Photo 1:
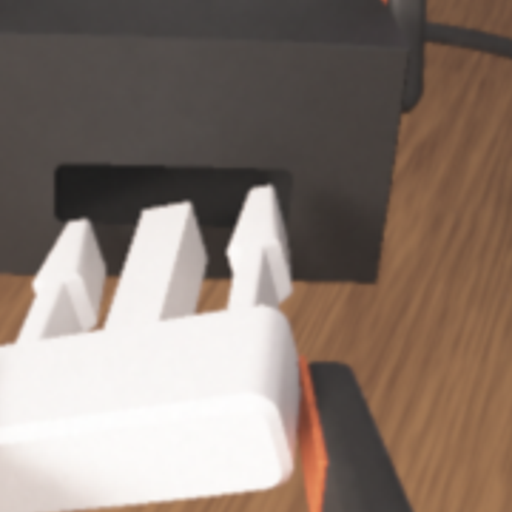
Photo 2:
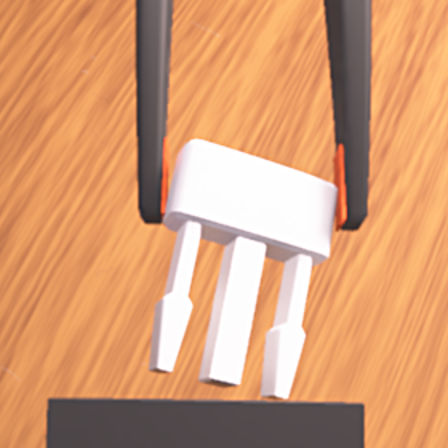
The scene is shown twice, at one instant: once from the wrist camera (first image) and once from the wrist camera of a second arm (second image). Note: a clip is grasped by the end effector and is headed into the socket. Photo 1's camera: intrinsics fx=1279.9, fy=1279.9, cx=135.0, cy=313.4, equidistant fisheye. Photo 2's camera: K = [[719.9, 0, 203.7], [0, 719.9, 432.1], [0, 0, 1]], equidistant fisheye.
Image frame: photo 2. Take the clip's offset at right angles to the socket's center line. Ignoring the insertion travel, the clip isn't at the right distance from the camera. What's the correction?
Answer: Bring it closer to the camera.

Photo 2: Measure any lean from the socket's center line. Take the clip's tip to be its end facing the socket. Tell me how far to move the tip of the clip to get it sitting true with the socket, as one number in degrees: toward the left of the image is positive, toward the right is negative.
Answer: -10°

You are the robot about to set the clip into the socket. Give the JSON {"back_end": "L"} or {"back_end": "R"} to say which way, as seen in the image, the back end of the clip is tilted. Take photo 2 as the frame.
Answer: {"back_end": "R"}

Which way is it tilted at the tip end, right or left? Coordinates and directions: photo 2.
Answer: left
